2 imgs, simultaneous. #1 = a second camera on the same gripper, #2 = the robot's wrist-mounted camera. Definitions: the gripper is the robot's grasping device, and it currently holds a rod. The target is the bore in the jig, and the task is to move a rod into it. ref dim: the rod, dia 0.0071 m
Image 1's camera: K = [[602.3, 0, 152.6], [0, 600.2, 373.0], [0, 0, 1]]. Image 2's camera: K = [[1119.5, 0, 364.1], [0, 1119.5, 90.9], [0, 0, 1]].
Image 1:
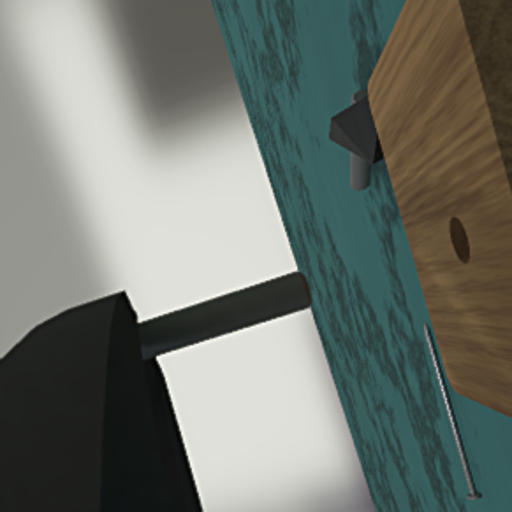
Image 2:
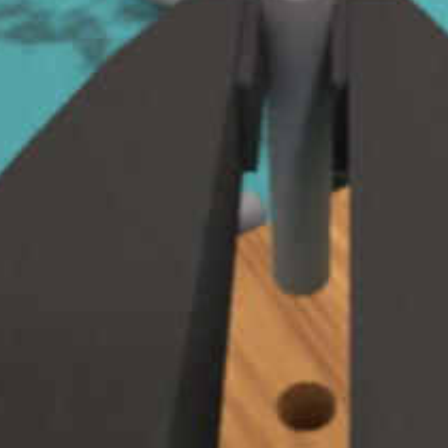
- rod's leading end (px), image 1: (307, 288)
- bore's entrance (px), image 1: (459, 240)
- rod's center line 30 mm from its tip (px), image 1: (149, 339)
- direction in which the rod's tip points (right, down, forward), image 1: [0.94, -0.29, -0.16]
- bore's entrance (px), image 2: (306, 406)
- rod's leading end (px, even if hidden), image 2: (301, 277)
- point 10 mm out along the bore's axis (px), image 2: (304, 360)
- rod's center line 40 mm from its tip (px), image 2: (298, 17)
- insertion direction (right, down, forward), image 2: [-0.01, 0.78, 0.62]
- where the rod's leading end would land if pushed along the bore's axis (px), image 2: (306, 407)
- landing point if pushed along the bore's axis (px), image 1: (459, 240)
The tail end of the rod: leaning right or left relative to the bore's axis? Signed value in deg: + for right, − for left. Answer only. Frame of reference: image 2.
1
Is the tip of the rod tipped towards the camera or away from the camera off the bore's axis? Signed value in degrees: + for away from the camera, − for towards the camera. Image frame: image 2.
3
